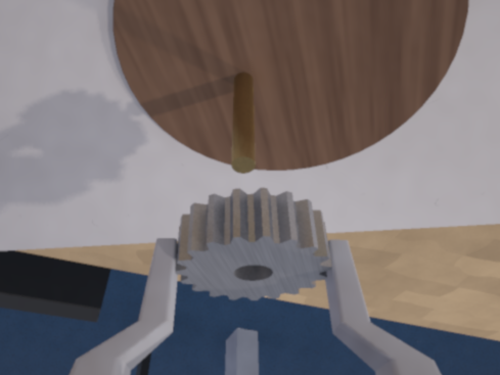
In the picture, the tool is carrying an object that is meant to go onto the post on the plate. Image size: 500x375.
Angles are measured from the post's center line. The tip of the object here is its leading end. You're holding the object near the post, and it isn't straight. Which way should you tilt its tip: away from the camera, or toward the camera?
away
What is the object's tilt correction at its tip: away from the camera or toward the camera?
The tip needs 7° away from the camera.
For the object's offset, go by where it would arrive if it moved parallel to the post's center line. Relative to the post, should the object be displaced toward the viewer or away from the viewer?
Toward the viewer
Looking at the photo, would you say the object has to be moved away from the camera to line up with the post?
No
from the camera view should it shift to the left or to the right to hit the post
to the left
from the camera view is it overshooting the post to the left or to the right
to the right
